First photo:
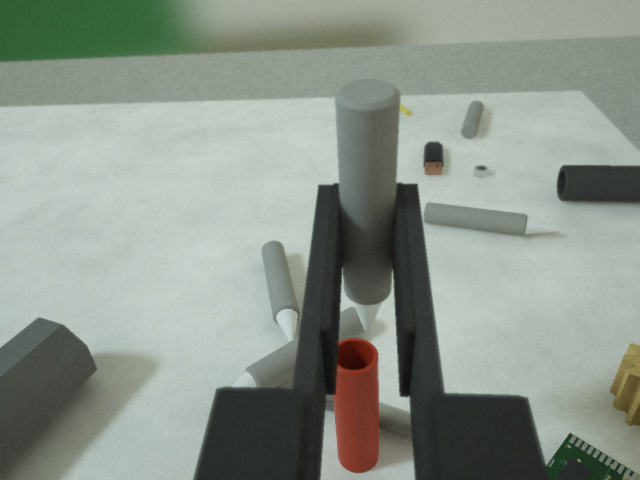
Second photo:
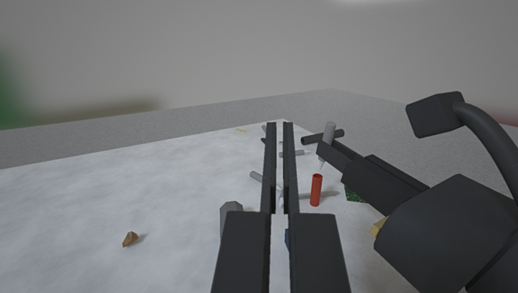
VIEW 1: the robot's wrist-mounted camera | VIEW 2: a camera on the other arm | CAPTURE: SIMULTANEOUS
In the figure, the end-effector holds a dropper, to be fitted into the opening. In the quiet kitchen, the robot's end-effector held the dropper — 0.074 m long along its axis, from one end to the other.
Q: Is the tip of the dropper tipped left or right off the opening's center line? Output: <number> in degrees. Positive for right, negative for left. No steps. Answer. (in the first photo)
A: -1
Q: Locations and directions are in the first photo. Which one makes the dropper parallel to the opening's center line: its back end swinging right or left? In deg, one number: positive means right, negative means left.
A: -1
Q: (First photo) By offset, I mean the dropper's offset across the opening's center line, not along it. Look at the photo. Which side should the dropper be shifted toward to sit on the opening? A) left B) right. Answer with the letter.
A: A
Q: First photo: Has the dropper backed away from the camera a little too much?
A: Yes
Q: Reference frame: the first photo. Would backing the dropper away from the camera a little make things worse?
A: Yes
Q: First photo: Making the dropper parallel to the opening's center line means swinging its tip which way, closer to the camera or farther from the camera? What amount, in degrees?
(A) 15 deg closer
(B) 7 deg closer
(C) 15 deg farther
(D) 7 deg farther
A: B
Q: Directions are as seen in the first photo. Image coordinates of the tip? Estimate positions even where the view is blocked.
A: [367, 328]
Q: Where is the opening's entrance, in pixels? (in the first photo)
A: [354, 354]
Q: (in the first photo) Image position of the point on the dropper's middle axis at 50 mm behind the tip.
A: [367, 189]
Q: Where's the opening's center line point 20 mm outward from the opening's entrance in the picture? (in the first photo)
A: [352, 305]
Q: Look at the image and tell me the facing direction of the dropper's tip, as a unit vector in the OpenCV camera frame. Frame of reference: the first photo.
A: [0.06, 0.75, 0.66]
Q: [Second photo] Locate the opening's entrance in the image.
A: [317, 175]
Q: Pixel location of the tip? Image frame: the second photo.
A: [320, 168]
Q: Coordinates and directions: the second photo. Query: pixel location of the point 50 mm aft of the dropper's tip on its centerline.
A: [327, 139]
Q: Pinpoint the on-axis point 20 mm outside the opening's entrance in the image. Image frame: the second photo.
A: [319, 164]
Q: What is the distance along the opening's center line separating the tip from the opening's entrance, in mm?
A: 10 mm
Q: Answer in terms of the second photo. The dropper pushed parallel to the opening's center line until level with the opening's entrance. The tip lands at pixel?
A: [319, 174]
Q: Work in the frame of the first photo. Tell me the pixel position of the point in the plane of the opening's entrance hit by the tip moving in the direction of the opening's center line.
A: [367, 353]
